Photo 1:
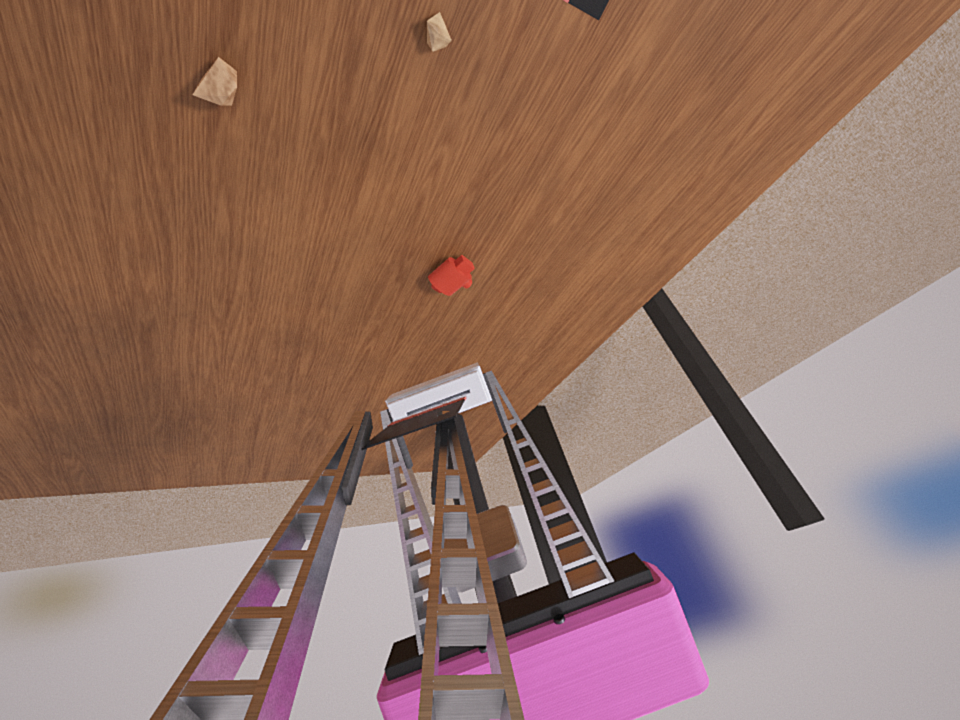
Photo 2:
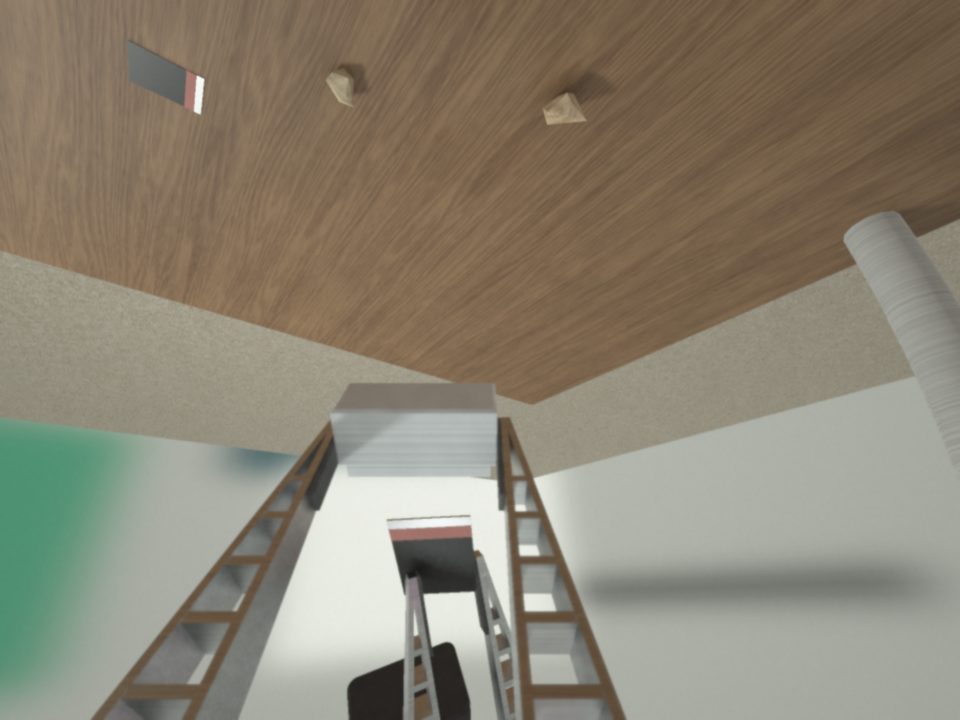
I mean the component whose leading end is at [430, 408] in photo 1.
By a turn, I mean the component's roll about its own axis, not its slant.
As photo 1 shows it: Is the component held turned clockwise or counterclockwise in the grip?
Counterclockwise
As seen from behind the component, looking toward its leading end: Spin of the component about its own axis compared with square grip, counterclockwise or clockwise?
Counterclockwise
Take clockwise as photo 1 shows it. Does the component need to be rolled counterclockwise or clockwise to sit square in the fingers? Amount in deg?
Clockwise, 20°
